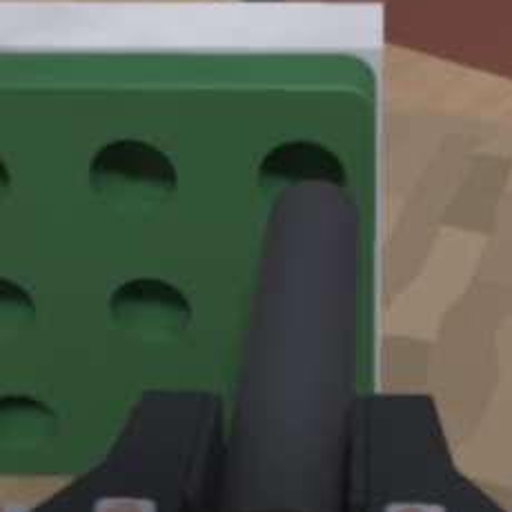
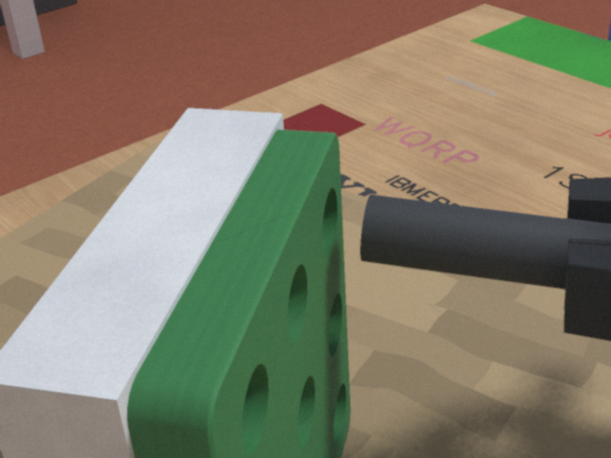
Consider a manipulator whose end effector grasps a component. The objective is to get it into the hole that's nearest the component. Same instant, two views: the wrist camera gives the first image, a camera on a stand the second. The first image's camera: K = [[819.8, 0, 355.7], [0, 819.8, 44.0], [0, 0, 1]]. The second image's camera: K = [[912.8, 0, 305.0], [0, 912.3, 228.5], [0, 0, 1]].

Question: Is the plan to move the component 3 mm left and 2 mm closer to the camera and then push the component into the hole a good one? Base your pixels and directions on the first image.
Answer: Not yet. Swing the component's back end 3.2° closer to the camera, pivoting on its tip. Then make that move, and push it straight in.
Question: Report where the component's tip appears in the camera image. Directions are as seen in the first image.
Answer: x=314, y=217
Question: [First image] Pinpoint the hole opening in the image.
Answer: x=301, y=179
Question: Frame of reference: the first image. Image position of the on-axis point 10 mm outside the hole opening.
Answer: x=297, y=208
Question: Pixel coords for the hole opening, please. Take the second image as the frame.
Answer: x=330, y=222
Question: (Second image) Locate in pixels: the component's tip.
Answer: x=366, y=227
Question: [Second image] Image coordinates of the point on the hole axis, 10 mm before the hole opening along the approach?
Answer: x=368, y=225
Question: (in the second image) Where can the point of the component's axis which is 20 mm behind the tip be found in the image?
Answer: x=443, y=237
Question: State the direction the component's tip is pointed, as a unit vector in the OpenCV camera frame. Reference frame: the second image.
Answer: [-0.97, -0.13, 0.20]
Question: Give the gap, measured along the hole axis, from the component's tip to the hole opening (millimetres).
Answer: 9
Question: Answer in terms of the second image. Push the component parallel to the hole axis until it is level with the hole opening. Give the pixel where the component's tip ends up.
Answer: x=333, y=225
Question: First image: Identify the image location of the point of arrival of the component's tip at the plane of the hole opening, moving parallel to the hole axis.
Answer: x=317, y=191
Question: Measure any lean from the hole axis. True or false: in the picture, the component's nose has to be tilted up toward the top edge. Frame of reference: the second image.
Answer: False
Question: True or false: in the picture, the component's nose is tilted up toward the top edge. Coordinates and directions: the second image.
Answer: True
